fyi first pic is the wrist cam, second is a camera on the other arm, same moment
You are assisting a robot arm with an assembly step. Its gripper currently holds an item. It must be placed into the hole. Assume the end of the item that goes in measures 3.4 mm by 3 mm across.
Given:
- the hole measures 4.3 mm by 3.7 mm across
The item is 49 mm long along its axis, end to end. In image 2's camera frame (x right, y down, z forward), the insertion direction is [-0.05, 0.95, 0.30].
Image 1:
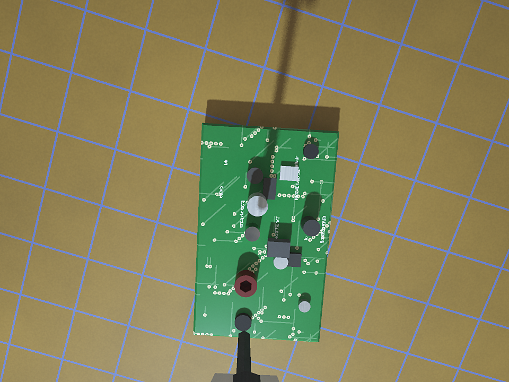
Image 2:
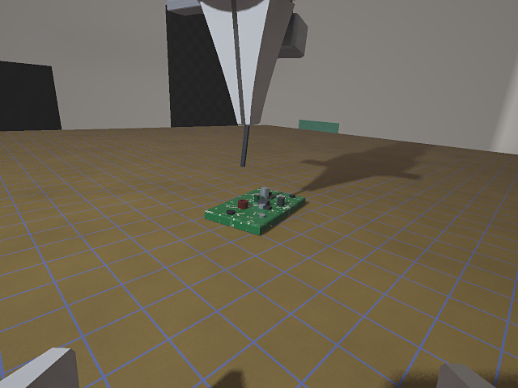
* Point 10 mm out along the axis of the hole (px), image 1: (245, 299)

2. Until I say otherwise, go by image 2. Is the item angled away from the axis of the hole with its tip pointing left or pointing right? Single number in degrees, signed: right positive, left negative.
-5
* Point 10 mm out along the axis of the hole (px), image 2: (243, 188)
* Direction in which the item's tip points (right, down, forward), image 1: [-0.01, 0.00, 1.00]
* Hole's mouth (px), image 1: (245, 286)
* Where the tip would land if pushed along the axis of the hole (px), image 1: (245, 292)

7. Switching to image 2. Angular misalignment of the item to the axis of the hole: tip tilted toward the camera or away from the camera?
Toward
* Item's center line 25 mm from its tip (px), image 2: (246, 130)

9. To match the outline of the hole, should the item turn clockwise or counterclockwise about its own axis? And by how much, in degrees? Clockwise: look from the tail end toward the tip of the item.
Clockwise, 2 degrees
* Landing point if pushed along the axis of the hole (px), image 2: (241, 201)
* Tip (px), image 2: (242, 166)

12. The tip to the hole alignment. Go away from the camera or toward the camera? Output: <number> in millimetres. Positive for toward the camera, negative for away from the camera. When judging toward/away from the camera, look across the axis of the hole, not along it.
-1.9

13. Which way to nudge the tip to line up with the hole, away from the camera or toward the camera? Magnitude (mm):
Away, 1.9 mm
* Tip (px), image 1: (244, 336)
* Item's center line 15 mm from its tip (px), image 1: (243, 368)
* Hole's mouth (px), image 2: (243, 200)

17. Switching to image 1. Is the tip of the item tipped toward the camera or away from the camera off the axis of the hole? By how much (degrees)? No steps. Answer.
Away, 8 degrees
